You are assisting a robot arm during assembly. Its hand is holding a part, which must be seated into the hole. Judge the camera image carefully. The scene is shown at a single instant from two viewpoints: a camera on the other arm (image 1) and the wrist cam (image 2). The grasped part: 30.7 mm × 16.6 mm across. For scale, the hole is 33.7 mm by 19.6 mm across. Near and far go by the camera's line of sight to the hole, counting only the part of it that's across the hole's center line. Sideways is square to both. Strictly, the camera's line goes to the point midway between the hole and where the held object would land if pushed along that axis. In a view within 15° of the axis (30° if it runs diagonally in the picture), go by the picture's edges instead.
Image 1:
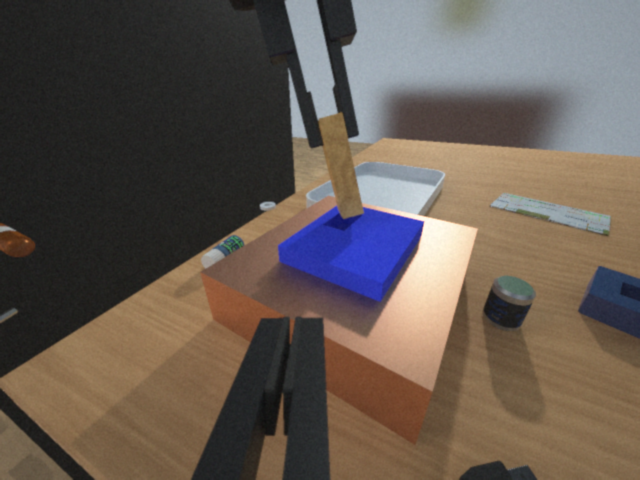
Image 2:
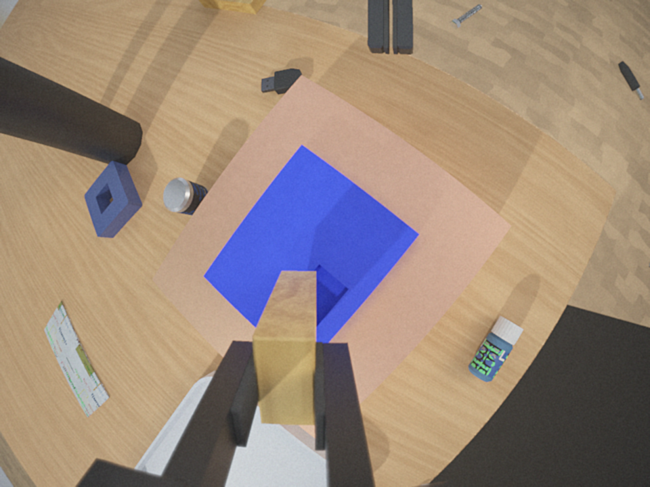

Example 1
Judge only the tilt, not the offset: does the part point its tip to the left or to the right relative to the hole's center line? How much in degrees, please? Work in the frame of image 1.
15° right
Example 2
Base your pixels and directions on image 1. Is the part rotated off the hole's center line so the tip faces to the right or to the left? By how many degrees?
15° right
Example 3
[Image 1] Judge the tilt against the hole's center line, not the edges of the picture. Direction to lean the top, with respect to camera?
Toward the camera.
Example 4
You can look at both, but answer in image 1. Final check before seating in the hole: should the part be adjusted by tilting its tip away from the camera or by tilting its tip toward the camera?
It should be adjusted by tilting its tip 9° away from the camera.
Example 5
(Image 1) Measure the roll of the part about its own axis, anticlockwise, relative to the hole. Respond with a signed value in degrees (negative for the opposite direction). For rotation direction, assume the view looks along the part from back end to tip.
38
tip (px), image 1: [350, 212]
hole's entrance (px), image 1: [343, 219]
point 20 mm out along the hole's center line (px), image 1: [344, 197]
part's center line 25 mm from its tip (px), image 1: [343, 182]
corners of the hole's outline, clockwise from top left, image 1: [322, 224], [342, 210], [362, 214], [344, 230]
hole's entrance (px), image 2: [313, 301]
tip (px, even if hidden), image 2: [299, 300]
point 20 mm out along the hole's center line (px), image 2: [302, 307]
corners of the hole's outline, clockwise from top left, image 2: [319, 264], [348, 289], [307, 337], [279, 312]
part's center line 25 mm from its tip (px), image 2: [296, 320]
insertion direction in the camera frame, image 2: [0.21, 0.04, 0.98]
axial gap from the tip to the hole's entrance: 7.2 mm
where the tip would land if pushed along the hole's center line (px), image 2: [303, 299]
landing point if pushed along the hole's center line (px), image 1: [349, 219]
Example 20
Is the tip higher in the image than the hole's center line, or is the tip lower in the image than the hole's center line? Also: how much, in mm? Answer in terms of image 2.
3.5 mm higher
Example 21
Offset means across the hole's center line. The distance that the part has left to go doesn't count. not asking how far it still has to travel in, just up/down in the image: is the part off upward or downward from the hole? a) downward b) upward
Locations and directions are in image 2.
b
